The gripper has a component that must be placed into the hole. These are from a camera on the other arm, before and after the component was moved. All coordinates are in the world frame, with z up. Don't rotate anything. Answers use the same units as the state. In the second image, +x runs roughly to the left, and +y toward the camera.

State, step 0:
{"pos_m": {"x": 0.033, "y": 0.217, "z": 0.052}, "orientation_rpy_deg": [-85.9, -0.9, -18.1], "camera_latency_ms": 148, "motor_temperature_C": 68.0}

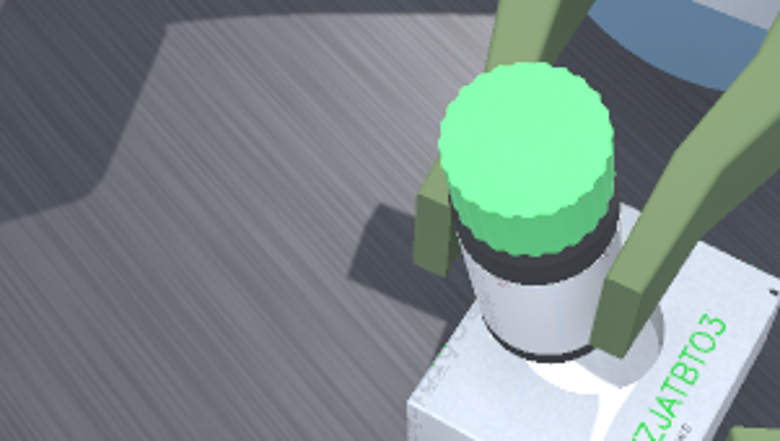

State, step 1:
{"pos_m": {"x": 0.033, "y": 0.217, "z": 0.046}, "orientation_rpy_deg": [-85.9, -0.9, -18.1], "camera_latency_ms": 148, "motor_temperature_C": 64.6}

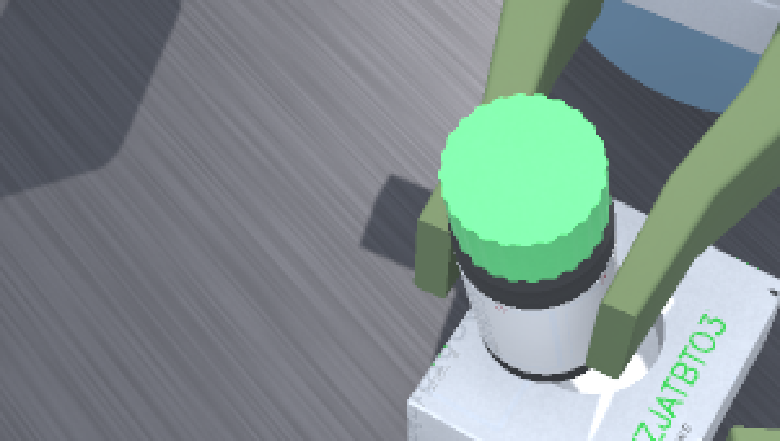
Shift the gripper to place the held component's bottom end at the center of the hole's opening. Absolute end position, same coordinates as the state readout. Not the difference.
{"x": 0.027, "y": 0.216, "z": 0.044}
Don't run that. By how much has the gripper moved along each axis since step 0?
{"x": 0.000, "y": 0.000, "z": -0.006}
